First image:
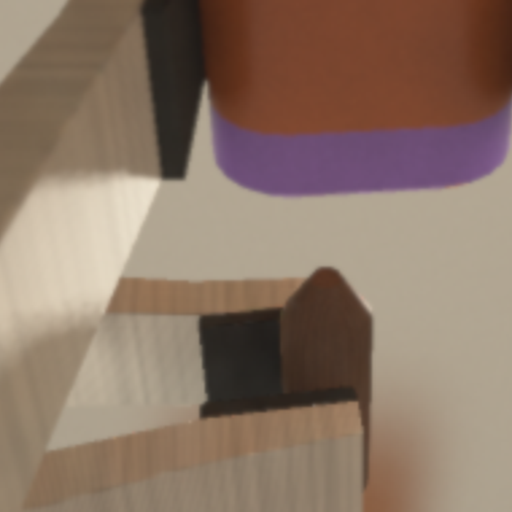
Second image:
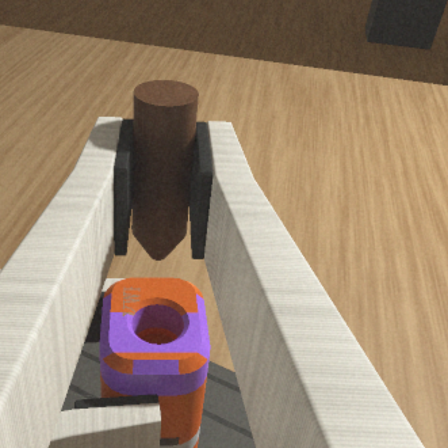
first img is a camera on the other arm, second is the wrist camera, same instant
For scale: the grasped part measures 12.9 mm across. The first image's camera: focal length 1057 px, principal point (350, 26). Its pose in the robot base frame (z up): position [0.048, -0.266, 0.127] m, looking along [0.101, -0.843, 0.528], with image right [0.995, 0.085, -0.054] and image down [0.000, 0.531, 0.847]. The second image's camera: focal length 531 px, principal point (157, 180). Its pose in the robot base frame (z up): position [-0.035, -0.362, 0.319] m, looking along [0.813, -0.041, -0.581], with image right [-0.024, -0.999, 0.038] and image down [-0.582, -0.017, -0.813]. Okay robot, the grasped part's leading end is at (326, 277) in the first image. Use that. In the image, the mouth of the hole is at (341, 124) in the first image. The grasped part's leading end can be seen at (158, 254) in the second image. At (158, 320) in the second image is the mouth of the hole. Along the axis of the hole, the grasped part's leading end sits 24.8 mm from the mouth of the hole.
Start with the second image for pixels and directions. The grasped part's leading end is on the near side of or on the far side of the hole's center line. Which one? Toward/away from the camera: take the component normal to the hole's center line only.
near side
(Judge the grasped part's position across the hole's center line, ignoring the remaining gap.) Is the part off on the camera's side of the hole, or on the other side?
the camera's side
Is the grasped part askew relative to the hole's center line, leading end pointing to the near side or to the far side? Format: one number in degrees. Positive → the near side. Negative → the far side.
0
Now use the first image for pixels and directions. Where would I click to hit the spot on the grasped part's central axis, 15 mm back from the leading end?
(326, 354)
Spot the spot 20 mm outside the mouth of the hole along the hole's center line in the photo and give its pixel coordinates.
(342, 244)
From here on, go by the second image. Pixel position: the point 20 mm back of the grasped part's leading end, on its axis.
(161, 185)
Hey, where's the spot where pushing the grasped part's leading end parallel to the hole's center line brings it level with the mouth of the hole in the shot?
(154, 326)
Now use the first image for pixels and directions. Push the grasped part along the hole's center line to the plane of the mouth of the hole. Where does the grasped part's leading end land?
(323, 130)
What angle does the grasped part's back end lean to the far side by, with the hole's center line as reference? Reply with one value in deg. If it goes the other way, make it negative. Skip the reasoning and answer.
0
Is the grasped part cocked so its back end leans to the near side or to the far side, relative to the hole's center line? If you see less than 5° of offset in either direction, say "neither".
neither
